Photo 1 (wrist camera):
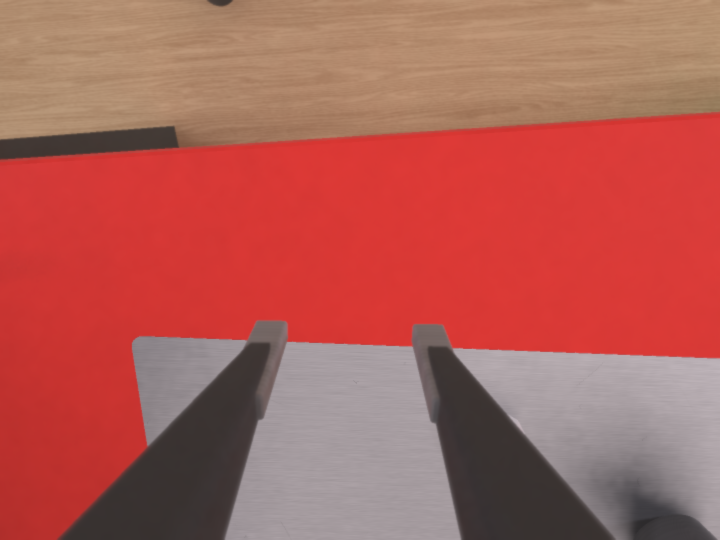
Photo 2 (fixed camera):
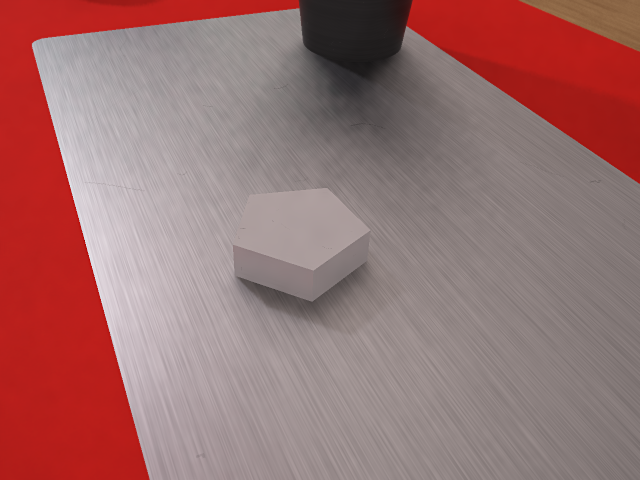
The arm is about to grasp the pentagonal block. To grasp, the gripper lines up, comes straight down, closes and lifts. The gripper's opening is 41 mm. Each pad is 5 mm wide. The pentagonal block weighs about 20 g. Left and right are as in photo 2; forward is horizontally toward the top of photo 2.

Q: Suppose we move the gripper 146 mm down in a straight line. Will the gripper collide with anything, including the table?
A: Yes
